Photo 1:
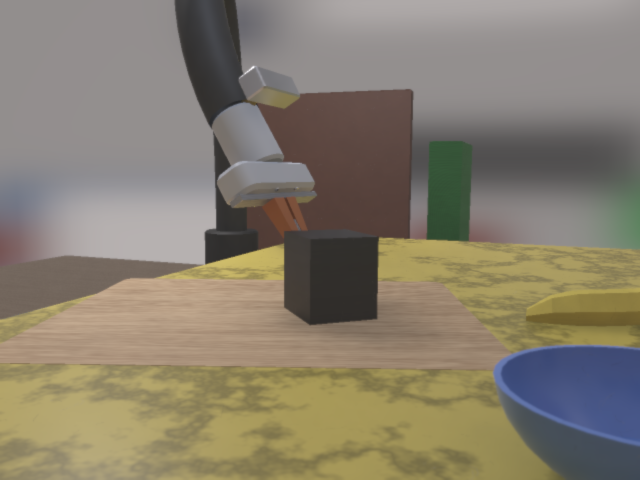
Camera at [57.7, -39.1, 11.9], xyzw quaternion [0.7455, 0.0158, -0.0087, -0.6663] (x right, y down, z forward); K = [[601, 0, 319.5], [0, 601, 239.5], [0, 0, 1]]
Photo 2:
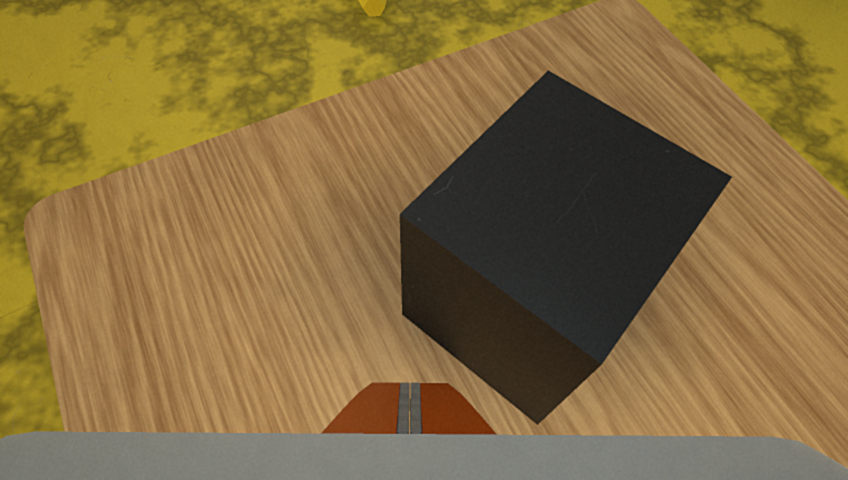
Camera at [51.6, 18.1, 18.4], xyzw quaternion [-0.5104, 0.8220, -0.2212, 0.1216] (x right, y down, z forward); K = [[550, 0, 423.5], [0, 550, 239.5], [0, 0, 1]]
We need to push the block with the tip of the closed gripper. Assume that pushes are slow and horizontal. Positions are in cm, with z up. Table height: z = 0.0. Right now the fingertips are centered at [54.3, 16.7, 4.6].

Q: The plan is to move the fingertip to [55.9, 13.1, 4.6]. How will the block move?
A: It slides along with almost no turn.

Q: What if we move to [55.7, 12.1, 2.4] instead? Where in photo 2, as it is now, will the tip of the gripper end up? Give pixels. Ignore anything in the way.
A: [522, 315]

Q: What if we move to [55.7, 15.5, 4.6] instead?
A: [428, 335]

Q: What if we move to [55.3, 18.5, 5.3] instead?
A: [322, 394]
